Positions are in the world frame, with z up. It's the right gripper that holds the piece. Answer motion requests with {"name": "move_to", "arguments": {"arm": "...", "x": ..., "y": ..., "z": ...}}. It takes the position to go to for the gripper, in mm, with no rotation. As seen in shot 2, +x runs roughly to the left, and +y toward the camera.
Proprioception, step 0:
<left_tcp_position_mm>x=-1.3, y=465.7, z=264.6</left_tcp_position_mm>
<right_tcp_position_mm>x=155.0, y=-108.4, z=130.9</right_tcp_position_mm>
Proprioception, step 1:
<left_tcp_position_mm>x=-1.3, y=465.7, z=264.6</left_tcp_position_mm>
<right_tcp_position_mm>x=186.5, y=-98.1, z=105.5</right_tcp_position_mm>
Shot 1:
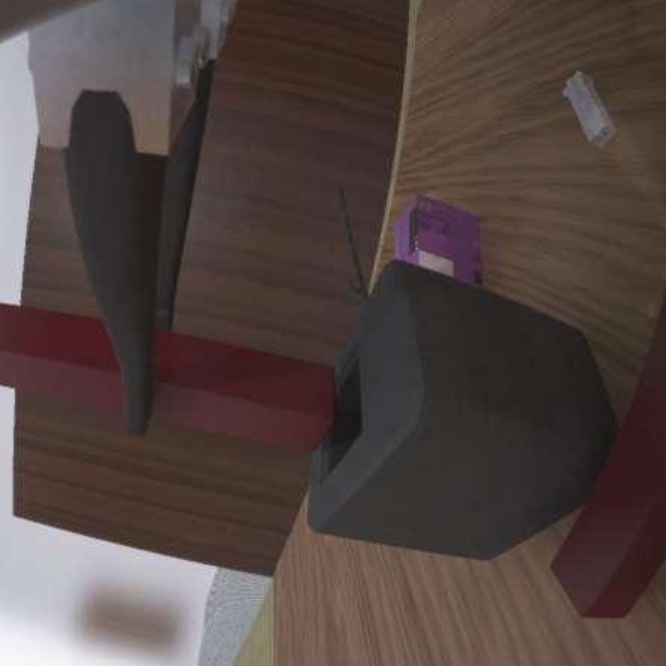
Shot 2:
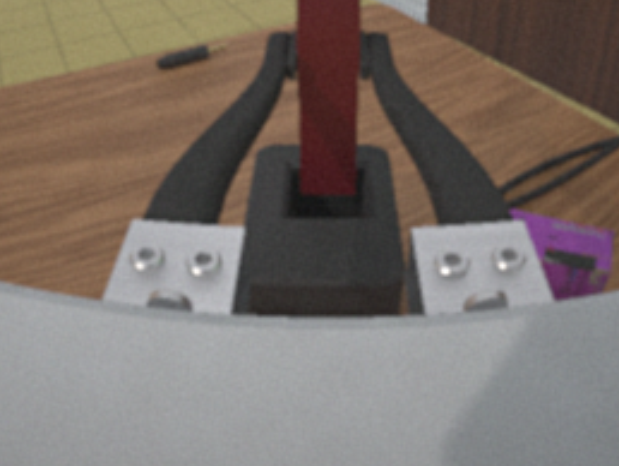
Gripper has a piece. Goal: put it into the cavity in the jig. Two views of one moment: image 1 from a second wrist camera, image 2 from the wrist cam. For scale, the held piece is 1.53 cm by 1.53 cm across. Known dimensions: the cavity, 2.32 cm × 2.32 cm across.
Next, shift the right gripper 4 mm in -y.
{"name": "move_to", "arguments": {"arm": "right", "x": 186.5, "y": -102.1, "z": 105.5}}

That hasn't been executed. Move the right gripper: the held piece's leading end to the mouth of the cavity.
{"name": "move_to", "arguments": {"arm": "right", "x": 186.5, "y": -98.1, "z": 101.8}}
